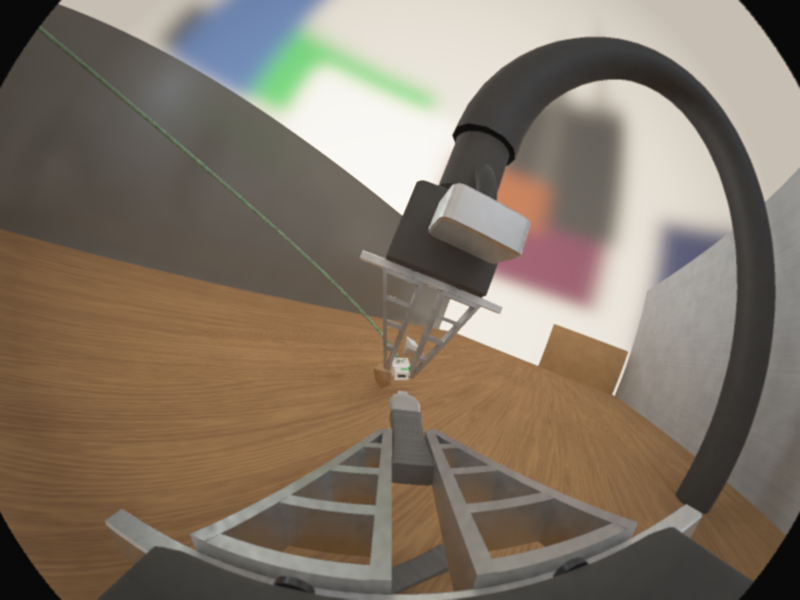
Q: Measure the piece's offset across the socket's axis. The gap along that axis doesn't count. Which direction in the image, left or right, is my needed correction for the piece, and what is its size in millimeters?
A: Right, 1.1 mm

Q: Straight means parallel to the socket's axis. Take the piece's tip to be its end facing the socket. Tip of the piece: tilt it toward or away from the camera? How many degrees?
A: Toward, 5.6°

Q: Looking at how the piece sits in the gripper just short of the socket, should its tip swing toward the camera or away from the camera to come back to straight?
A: Its tip should swing 5.6° toward the camera.
